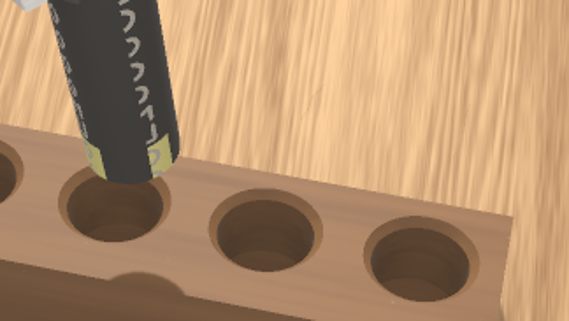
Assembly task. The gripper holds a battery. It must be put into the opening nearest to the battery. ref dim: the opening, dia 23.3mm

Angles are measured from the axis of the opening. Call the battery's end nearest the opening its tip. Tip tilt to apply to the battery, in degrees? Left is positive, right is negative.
+6.5°
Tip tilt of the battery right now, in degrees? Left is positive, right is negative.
-6.5°
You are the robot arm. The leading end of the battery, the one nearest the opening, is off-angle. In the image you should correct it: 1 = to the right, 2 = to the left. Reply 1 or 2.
2
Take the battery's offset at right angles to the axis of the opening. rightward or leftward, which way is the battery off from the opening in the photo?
rightward
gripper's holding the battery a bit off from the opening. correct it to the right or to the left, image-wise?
to the left
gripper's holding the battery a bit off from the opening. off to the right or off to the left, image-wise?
to the right
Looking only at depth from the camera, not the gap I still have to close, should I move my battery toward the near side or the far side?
Toward the far side.
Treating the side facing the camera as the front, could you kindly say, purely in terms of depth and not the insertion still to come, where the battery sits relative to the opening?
In front of it
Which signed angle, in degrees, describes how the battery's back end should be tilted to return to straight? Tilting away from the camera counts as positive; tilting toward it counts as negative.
+3.7°
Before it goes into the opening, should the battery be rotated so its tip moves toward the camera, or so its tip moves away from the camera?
It should be rotated so its tip moves toward the camera.
